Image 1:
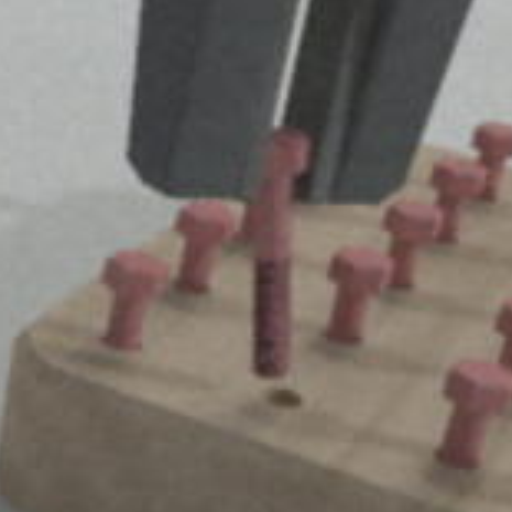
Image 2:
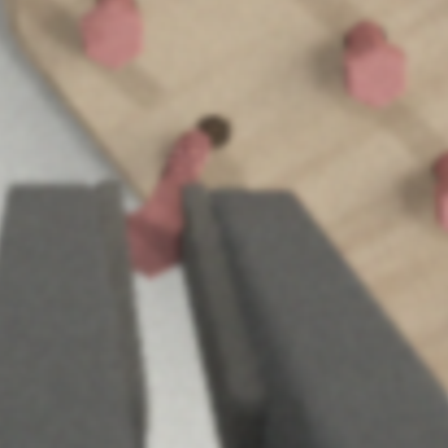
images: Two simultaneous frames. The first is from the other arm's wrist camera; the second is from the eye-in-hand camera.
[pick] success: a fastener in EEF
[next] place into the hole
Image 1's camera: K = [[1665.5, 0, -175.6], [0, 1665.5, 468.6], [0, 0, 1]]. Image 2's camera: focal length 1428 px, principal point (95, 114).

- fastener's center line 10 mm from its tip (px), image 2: (171, 193)
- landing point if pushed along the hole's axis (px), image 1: (263, 399)
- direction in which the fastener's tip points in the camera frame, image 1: [0.12, 0.86, 0.50]
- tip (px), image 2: (193, 145)
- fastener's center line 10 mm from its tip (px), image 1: (272, 256)
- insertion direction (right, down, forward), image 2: [0.05, -0.45, 0.89]
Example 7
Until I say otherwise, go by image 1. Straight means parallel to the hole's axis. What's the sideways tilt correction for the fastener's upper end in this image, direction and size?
Right, 11°
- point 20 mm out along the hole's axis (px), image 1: (341, 164)
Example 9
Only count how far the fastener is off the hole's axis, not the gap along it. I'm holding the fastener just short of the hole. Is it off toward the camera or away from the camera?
It's off toward the camera.
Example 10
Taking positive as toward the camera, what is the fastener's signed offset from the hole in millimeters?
+1.1 mm
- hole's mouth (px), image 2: (212, 132)
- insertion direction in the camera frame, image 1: [-0.08, 0.85, 0.52]
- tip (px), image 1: (270, 371)
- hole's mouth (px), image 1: (281, 397)
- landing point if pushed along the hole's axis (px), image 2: (192, 131)
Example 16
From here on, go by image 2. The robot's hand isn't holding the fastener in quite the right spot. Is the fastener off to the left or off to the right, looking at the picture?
It's off to the left.
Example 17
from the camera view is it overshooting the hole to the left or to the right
to the left
